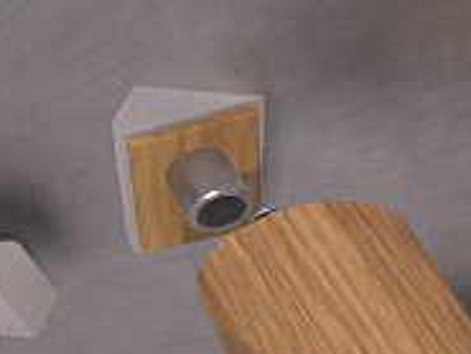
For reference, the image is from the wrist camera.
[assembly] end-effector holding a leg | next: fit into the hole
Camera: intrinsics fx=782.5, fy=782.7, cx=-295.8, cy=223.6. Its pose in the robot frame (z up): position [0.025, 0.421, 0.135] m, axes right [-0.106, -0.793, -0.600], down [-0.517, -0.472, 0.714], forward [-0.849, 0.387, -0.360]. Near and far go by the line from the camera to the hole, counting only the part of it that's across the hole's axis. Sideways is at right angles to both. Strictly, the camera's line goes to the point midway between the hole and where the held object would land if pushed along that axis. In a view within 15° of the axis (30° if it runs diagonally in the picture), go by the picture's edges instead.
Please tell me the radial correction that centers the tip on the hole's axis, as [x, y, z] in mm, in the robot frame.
[-4.8, 2.4, 3.2]

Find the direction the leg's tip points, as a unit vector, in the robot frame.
[-0.25, 0.52, -0.82]

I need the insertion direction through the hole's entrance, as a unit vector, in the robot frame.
[-0.25, 0.56, -0.79]

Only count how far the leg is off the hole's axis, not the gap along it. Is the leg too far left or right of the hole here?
right

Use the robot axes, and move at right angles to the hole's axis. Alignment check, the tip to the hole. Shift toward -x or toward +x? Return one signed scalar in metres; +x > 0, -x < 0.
-0.0048

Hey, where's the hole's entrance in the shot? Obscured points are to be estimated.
(221, 212)

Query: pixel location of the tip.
(271, 220)

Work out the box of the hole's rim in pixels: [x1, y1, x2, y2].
[196, 195, 246, 227]

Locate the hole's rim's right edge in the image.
(245, 201)

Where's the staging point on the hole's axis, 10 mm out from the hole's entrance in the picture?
(243, 249)

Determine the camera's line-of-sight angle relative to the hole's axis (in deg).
50 degrees

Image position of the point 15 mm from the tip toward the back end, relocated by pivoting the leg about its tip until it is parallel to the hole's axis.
(312, 283)

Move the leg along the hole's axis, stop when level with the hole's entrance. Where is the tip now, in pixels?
(252, 192)
